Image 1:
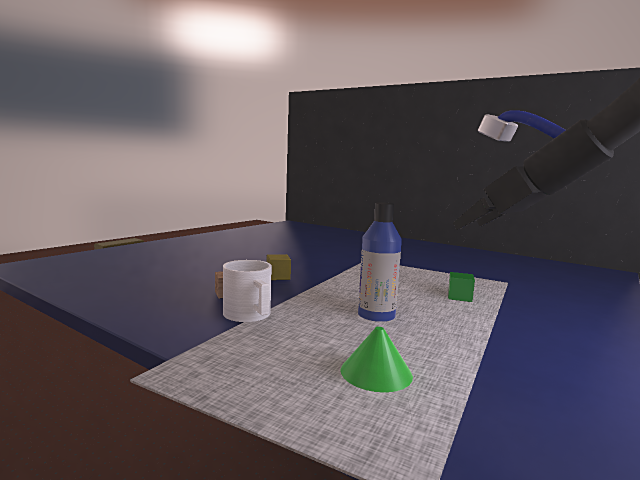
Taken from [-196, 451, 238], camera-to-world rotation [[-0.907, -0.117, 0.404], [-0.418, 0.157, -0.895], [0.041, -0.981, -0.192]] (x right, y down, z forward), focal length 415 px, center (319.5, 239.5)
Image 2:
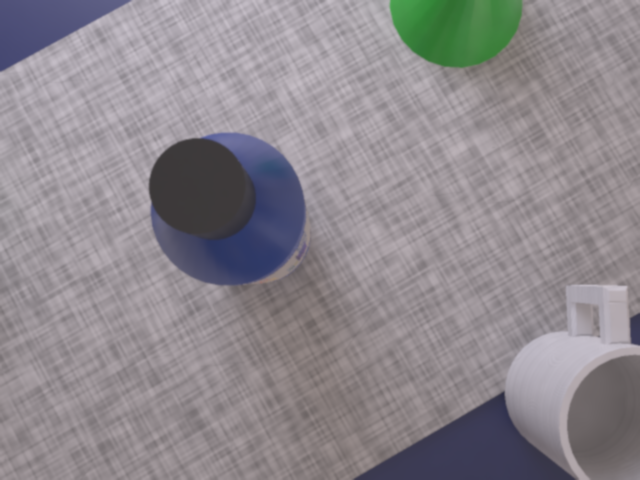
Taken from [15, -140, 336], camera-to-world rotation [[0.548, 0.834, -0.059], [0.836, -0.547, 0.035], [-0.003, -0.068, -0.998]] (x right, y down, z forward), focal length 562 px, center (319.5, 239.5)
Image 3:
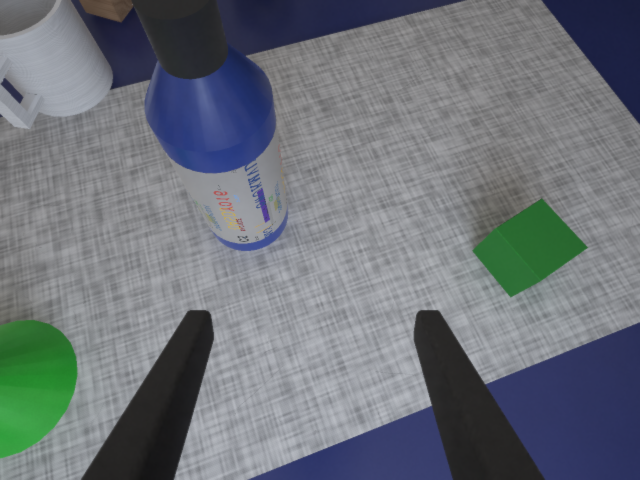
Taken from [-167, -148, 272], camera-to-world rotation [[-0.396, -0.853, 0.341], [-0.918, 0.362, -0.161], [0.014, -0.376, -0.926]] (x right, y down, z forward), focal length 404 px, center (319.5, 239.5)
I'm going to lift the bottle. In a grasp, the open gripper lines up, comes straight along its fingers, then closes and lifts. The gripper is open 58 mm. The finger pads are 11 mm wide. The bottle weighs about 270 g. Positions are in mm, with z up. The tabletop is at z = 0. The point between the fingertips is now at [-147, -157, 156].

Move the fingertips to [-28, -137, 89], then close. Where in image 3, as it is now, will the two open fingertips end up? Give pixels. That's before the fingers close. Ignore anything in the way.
[137, 155] and [246, 155]

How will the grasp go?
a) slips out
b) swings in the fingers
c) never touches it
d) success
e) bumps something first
e

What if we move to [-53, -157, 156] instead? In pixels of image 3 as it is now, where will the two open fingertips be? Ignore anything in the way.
[133, 86] and [292, 87]

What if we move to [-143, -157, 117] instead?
[233, 333] and [385, 332]
